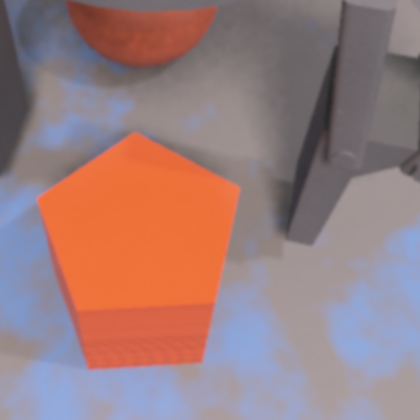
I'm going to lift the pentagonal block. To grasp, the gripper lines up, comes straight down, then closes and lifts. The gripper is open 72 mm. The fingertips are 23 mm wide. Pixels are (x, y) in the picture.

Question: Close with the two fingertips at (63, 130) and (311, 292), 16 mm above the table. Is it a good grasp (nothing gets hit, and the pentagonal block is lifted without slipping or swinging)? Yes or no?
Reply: Yes
